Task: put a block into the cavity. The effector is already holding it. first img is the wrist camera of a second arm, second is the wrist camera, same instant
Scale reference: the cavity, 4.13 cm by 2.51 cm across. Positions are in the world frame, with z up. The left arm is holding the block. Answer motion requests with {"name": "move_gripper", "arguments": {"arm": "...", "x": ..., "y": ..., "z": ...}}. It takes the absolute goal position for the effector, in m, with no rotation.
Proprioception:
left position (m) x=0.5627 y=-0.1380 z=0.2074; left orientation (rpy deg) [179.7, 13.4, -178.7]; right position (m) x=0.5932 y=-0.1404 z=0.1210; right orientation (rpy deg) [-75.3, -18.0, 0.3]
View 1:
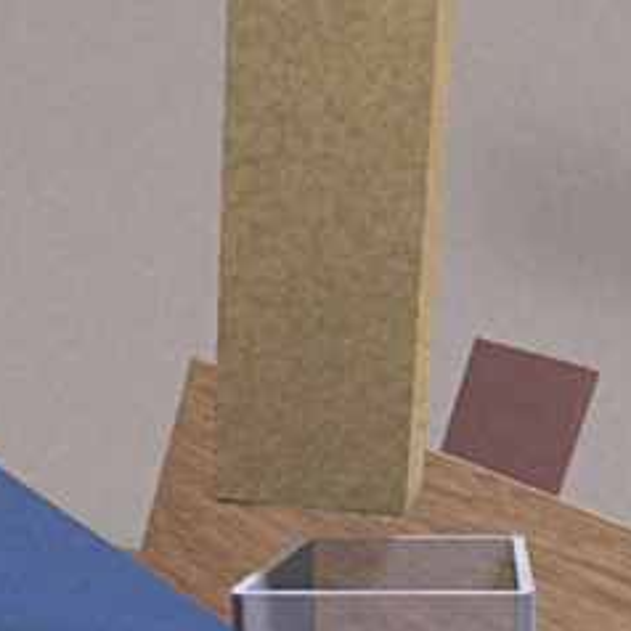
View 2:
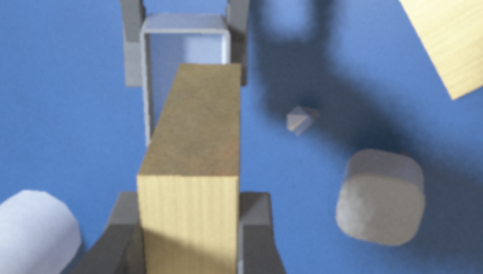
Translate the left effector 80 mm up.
{"name": "move_gripper", "arguments": {"arm": "left", "x": 0.5627, "y": -0.1380, "z": 0.2874}}
